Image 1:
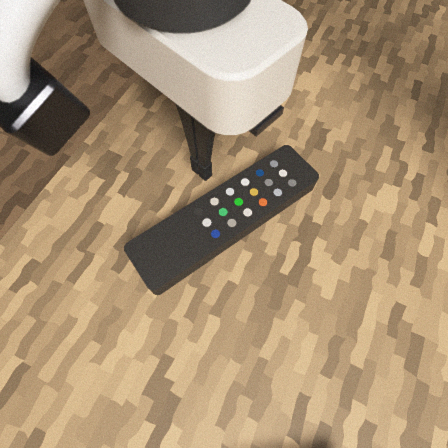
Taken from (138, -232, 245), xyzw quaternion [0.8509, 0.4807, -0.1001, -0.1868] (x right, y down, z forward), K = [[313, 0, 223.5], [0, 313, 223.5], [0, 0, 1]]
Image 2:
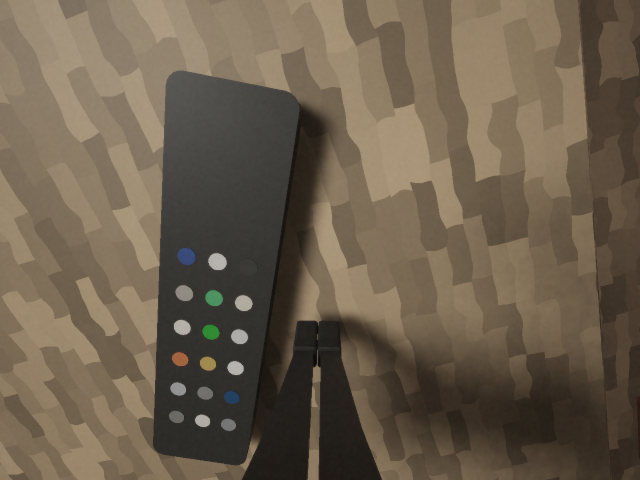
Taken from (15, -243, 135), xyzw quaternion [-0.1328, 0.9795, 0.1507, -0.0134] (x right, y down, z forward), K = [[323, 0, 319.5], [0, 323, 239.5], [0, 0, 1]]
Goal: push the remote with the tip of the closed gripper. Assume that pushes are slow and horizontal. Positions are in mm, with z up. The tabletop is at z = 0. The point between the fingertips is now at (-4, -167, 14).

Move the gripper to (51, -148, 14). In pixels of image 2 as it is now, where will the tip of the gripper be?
(185, 335)

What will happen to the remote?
It slides, and turns clockwise by about 25° (seen from above).

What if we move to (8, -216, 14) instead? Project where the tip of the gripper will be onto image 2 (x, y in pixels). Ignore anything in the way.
(322, 215)
